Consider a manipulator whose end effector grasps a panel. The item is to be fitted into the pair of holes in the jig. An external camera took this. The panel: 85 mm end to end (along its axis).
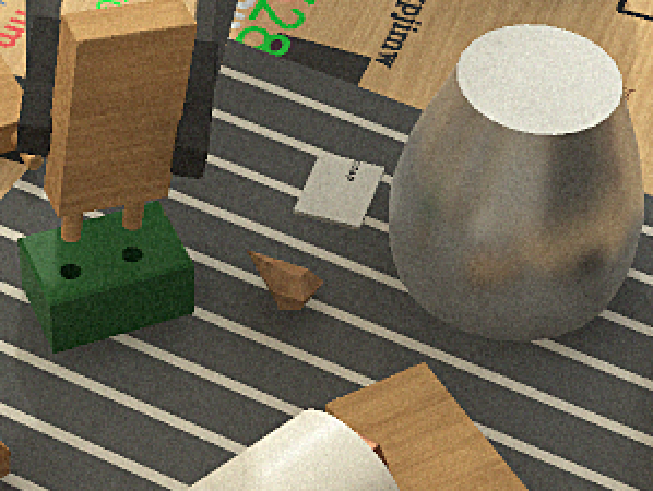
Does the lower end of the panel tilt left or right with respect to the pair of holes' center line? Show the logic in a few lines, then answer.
Lower end at (101, 230)
50 mm back along its center line: (117, 111)
If it were straight, that would be at (95, 111)
The difference has a component of 22.3 px right
At about 3.37 px/mm, that's 22.3 / 3.37 = 6.6 mm
Its rear end leans asin(6.6 / 50) = 8° that way, so its lower end points left
Answer: left
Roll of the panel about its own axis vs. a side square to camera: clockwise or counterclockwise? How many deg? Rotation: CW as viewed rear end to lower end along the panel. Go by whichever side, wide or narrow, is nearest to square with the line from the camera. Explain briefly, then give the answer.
Across its lower end, its midline runs from (61, 238) to (140, 223)
Square to the camera, that would run from (58, 224) to (143, 236)
So it's rolled about 27° counterclockwise
Answer: counterclockwise, 27°
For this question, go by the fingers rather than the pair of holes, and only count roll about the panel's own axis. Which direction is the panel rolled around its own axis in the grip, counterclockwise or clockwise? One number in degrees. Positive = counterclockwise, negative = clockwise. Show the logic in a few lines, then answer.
Across its lower end, its midline runs from (61, 238) to (140, 223)
Square in the fingers, that would run from (58, 224) to (143, 236)
So it's rolled about 26° counterclockwise
Answer: 26
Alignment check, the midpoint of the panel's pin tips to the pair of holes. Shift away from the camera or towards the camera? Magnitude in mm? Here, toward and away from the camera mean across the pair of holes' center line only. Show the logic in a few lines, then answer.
Lower end at (101, 230), pair of holes at (101, 262)
Gap along the axis ≈ 12.0 mm
Pushed straight in, it lands at (102, 257)
Its miss has a component of 5.3 px away from the camera
Scale that way ≈ 2.23 px/mm
Offset = 5.3 / 2.23 = 2.4 mm
Answer: towards, 2.4 mm
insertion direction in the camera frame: [-0.04, 0.62, 0.78]
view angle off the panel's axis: 46°
